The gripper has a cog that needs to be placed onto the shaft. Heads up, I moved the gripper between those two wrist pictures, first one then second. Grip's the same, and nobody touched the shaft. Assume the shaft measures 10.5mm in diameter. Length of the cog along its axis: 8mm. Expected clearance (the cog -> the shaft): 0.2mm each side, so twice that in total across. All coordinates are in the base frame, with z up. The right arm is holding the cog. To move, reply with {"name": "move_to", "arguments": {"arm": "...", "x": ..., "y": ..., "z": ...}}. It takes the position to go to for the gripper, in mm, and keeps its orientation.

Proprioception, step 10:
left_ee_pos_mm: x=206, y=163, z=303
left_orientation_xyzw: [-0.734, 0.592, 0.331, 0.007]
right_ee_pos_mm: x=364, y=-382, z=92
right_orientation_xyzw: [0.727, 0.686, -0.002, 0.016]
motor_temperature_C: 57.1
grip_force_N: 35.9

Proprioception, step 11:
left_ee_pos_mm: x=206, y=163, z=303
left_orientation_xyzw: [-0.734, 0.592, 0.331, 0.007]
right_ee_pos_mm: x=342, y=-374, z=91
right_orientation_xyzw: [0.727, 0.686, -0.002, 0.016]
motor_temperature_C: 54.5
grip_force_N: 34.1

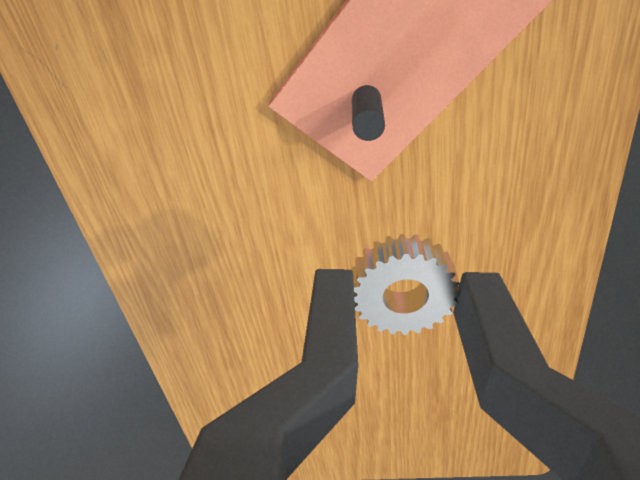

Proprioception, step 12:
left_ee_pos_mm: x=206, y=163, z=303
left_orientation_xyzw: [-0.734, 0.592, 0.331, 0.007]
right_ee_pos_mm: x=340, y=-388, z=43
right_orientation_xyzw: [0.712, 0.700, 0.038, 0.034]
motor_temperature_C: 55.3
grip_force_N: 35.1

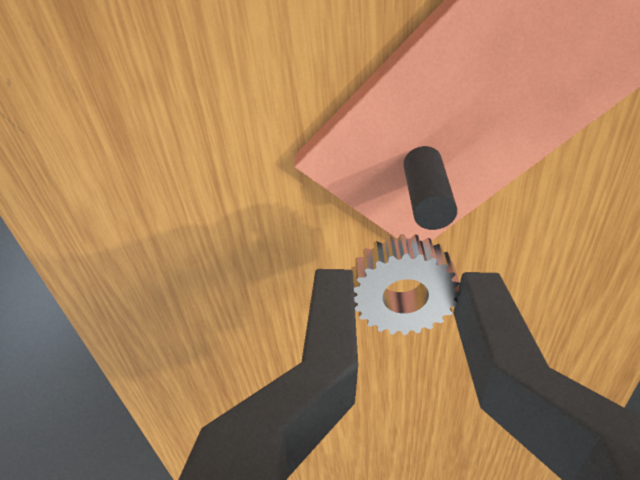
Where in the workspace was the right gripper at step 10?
x=364, y=-382, z=92

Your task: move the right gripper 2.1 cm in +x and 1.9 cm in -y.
{"name": "move_to", "arguments": {"arm": "right", "x": 361, "y": -407, "z": 43}}
